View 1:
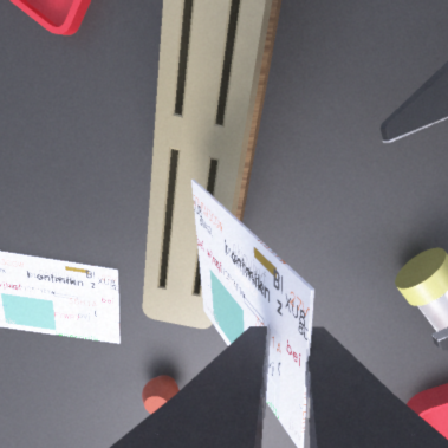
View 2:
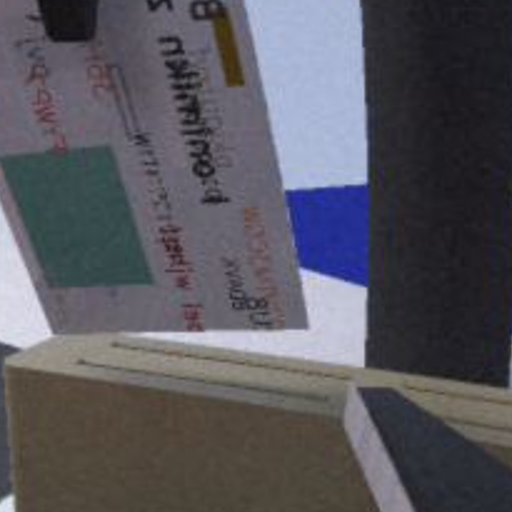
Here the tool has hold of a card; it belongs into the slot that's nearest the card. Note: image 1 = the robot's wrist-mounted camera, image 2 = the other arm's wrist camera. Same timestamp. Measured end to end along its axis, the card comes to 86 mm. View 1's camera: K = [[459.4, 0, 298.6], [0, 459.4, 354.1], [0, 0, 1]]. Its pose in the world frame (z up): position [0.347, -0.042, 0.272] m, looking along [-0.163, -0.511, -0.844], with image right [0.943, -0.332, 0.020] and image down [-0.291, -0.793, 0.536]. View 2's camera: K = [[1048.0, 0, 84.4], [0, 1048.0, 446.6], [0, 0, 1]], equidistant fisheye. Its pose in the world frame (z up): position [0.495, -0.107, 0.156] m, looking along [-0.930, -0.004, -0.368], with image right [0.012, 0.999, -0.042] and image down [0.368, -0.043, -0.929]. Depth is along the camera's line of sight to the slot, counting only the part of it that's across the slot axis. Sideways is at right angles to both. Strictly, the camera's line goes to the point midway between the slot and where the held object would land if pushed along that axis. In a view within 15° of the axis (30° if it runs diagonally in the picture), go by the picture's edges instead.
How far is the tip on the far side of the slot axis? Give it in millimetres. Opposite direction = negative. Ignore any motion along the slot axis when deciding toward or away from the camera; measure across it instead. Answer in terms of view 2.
1.9
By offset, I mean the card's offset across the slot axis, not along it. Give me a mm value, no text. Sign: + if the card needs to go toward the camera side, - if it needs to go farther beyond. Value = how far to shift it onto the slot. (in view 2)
1.9
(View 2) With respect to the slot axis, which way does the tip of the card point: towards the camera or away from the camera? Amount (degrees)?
Away, 25.4 degrees
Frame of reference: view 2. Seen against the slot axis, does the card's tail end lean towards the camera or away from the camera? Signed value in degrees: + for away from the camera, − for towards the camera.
-25.4
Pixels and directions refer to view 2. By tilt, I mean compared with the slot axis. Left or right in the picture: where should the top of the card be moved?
Right
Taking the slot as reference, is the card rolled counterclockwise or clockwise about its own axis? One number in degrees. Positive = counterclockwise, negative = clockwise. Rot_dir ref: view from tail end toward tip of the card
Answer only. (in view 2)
12.5
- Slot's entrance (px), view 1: (204,232)
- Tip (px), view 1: (199,250)
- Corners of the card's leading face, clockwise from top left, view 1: (191,183), (194,183), (205,307), (203,307)
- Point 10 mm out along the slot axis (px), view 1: (200,240)
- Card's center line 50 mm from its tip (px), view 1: (251,313)
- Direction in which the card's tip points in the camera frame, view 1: [-0.47, -0.55, 0.69]
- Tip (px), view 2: (176,331)
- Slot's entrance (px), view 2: (196,378)
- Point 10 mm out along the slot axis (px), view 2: (196,330)
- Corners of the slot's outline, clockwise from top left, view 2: (76,362), (83,359), (329,396), (324,400)
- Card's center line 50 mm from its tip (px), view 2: (112,117)
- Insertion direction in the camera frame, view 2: [0.04, 0.93, 0.37]
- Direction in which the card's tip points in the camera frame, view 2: [0.27, 0.67, 0.69]
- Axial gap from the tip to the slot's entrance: 9.3 mm
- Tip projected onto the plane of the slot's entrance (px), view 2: (177,375)
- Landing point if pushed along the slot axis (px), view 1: (203,242)
